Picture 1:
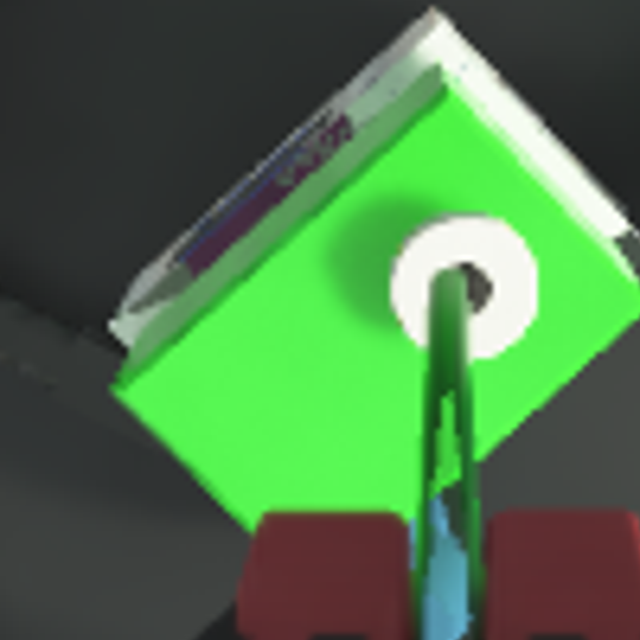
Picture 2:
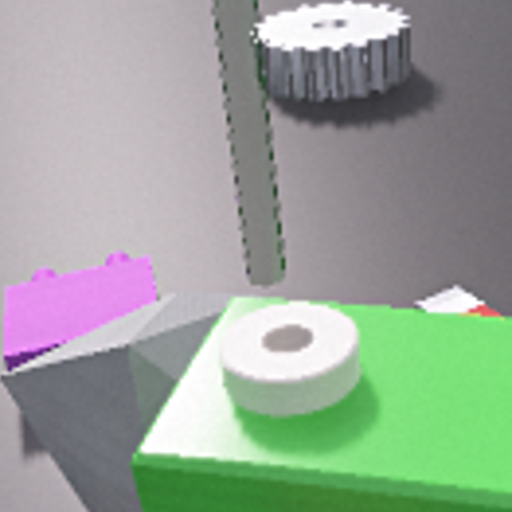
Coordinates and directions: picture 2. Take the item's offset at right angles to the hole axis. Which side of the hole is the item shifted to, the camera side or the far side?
The camera side, 3.2 mm.

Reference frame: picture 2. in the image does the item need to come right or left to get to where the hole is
right

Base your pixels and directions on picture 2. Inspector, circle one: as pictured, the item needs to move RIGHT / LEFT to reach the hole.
Right

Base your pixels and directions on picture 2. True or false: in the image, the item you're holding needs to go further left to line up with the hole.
False
